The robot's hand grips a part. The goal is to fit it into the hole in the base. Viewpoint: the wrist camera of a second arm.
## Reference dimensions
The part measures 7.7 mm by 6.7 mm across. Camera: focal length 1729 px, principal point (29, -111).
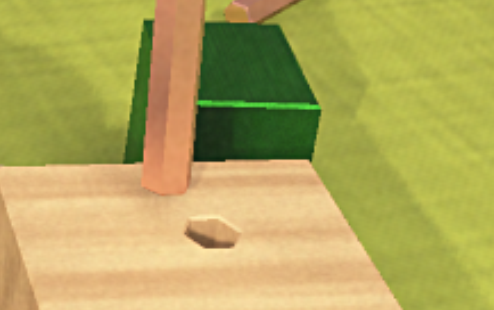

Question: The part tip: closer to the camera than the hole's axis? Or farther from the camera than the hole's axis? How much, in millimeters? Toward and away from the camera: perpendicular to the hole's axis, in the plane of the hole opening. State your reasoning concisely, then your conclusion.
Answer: Leading end at (165, 187), hole at (212, 231)
Gap along the axis ≈ 2.7 mm
Pushed straight in, it lands at (163, 202)
Its miss has a component of 20.1 px farther from the camera
Scale that way ≈ 3.74 px/mm
Offset = 20.1 / 3.74 = 5.4 mm
=> 5.4 mm farther

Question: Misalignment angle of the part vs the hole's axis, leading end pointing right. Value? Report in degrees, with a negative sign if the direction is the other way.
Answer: +4

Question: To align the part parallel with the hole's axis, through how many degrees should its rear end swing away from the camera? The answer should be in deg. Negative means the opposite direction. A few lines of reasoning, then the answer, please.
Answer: If it were straight, the part would be seen about 58° from end-on
It's seen about 67° from end-on
Its rear end leans 67 - 58 = 9° farther from the camera, so its leading end points closer to the camera
=> -9

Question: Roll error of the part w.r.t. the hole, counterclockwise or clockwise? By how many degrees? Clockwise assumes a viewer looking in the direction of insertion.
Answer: 2° counterclockwise

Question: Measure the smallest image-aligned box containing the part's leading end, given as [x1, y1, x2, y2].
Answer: [144, 178, 186, 195]

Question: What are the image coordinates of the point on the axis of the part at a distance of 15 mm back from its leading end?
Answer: (173, 92)

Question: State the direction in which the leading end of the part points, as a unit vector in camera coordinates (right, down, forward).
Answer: [-0.06, 0.97, 0.24]

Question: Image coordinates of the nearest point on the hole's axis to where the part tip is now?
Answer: (214, 216)

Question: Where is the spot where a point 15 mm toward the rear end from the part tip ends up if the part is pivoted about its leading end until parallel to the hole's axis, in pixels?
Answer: (178, 99)
